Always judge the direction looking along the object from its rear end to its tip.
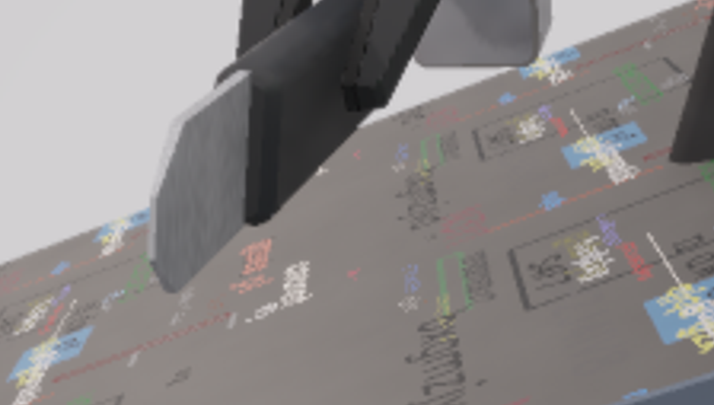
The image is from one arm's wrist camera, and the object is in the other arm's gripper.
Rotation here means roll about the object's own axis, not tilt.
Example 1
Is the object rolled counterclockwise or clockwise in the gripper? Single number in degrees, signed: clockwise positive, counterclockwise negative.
-8
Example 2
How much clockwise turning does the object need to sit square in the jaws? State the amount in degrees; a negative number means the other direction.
+8
